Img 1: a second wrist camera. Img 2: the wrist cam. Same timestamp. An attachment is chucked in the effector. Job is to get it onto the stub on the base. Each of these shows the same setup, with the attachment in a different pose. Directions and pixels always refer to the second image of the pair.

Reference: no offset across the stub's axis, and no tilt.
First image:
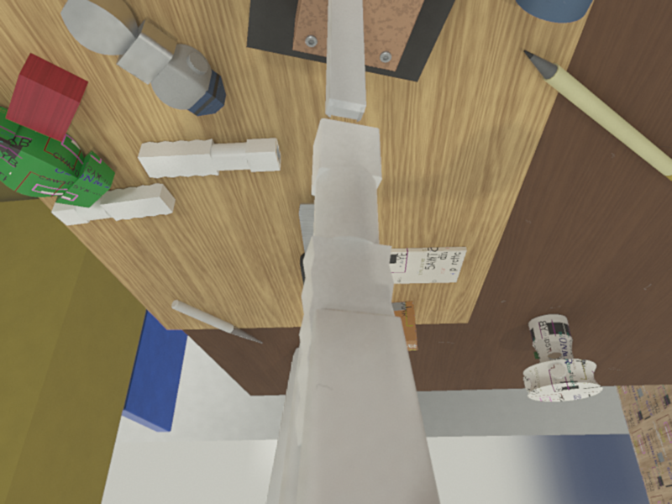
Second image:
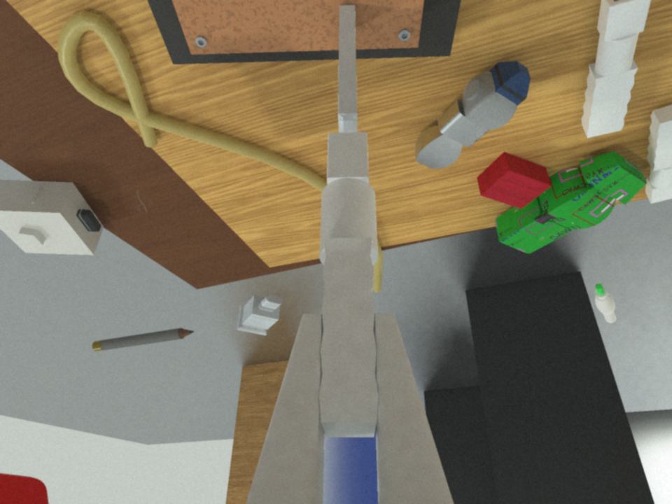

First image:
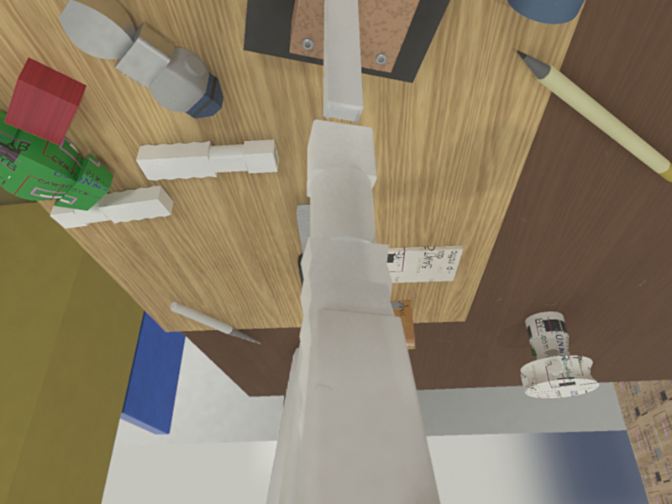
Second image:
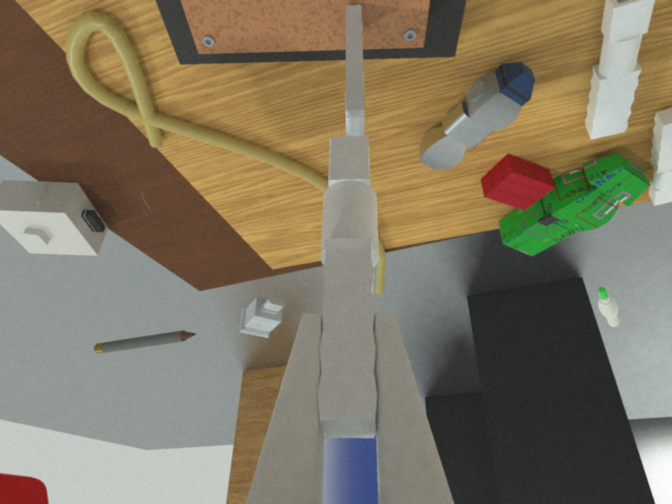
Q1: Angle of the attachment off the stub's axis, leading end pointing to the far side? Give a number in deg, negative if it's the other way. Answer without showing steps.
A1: 1
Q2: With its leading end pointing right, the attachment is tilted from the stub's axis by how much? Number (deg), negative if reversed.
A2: 0
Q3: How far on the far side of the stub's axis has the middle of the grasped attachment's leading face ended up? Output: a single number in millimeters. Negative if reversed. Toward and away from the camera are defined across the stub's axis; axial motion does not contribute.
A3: 1
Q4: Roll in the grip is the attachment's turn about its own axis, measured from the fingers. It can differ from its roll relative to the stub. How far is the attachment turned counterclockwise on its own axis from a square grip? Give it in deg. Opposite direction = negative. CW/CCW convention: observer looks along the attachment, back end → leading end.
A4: 1
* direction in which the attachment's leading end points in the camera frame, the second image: [0.02, -0.84, 0.55]

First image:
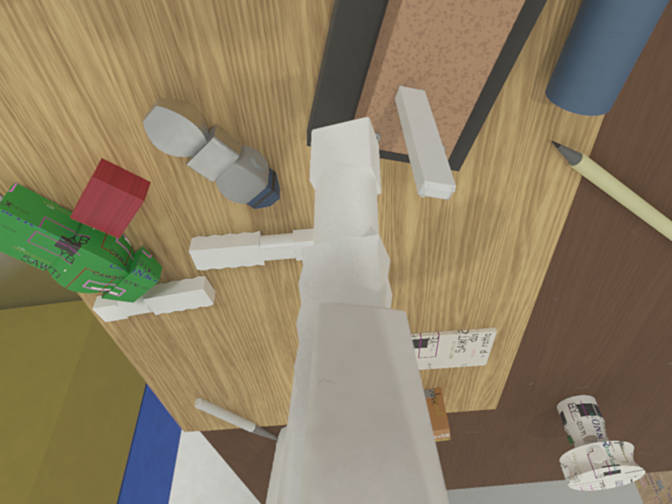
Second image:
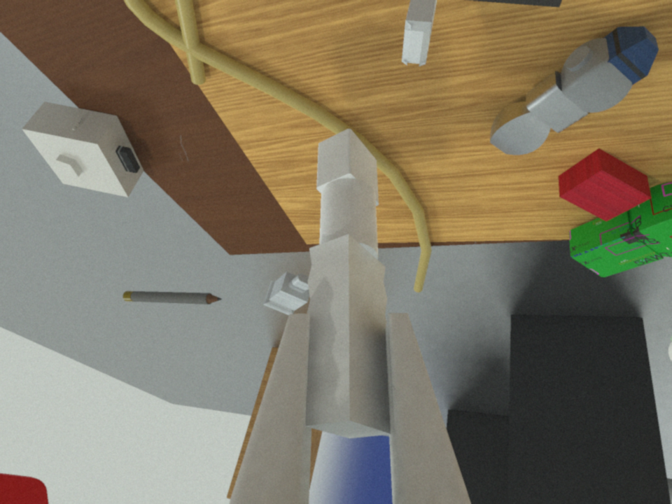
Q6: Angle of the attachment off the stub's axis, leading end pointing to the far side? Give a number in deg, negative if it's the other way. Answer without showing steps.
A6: 2
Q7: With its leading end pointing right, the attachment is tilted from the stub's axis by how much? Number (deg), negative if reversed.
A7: -12
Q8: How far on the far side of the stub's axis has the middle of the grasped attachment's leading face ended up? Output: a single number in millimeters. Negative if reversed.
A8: 32
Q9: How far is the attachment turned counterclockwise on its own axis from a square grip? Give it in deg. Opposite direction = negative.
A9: 31
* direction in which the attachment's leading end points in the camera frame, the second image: [0.01, -0.85, 0.52]

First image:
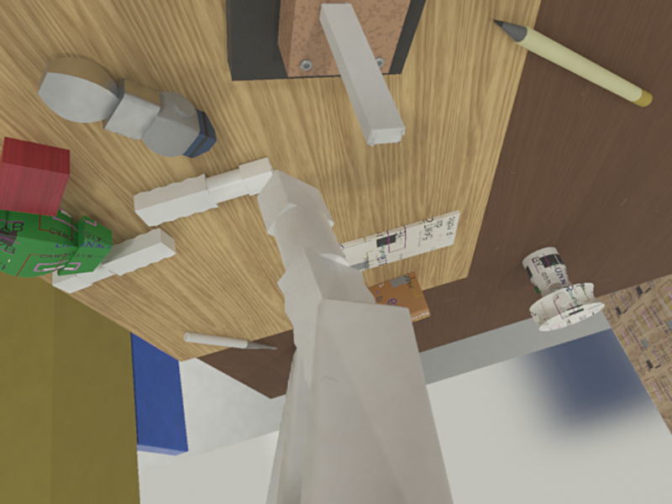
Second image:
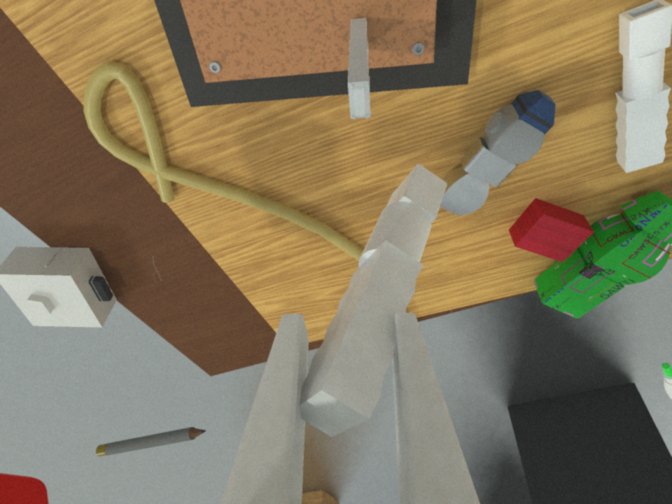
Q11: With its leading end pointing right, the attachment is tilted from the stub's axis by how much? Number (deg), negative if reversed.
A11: 19
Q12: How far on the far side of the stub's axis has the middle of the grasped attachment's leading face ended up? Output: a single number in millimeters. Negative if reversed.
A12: 26
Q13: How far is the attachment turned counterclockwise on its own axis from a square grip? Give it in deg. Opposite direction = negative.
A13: -29
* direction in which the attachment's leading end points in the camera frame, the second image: [0.35, -0.67, 0.65]
